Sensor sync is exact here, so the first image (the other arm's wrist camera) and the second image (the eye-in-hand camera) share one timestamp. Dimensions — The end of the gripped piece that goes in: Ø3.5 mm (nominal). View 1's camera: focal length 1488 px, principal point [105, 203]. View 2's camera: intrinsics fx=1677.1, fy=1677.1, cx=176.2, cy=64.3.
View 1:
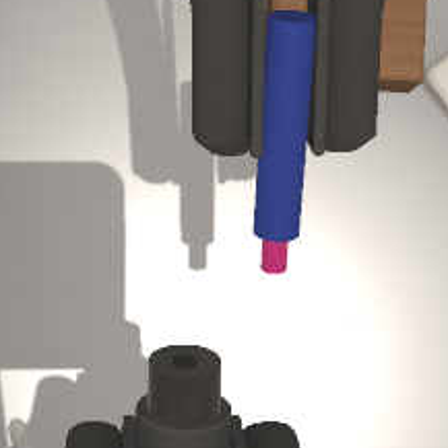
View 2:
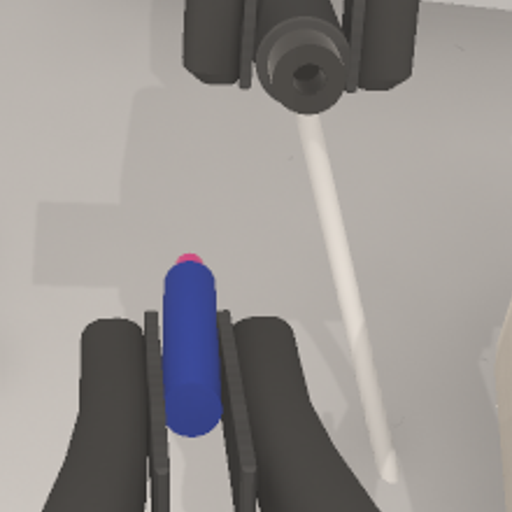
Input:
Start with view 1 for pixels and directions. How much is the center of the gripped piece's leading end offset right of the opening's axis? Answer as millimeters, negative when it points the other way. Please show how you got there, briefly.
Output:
Tip at [273, 269], opening at [185, 360]
Gap along the axis ≈ 1.2 mm
Pushed straight in, it lands at [273, 277]
Its miss has a component of 84.6 px right
Scale that way ≈ 7.81 px/mm
Offset = 84.6 / 7.81 = 10.8 mm
Final answer: 10.8
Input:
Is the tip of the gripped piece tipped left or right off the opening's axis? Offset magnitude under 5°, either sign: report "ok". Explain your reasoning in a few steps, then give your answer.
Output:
Tip at [273, 269]
30 mm back along its center line: [288, 57]
If it were straight, that would be at [283, 57]
The difference has a component of 5.8 px right
At about 7.84 px/mm, that's 5.8 / 7.84 = 0.7 mm
Its tail end leans asin(0.7 / 30) = 1° that way, so its tip points left
Final answer: ok
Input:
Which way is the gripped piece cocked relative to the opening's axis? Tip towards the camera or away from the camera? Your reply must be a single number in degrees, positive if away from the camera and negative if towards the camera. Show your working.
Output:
Tip at [273, 269]
30 mm back along its center line: [288, 57]
If it were straight, that would be at [283, 57]
The difference has a component of 0.2 px away from the camera
At about 2.17 px/mm, that's 0.2 / 2.17 = 0.1 mm
Its tail end leans asin(0.1 / 30) = 0° that way
Final answer: 0
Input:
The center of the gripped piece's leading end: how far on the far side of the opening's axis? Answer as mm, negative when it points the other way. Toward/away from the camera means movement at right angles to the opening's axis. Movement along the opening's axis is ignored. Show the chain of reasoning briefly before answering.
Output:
View 1: tip at [273, 269], opening at [185, 360]
View 2: tip at [189, 265], opening at [309, 79]
Let g be the gap along the axis, d the offset away from view 1's camera, and s the offset to the right in view 1
s ≈ 10.8 mm
In view 1 it looks 12.7 mm out along the axis: 0.88 g + 0.47 d - 0.02 s = 12.7
In view 2 it looks 17.4 mm out along the axis: 0.33 g + 0.85 d - 0.41 s = 17.4
Solving: g = 1.2 mm, d = 25.2 mm
Final answer: 25.2
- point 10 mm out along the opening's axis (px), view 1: [186, 286]
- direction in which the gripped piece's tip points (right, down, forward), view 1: [-0.02, 0.93, 0.37]
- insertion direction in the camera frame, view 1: [0.00, 0.93, 0.37]
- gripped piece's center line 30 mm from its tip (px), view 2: [191, 384]
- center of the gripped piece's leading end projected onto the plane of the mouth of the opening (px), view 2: [189, 261]
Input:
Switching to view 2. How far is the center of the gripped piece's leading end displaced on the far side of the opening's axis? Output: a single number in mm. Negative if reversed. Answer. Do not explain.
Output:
20.7
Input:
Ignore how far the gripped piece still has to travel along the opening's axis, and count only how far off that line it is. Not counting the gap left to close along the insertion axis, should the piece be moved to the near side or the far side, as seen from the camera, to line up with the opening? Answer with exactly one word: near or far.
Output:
near
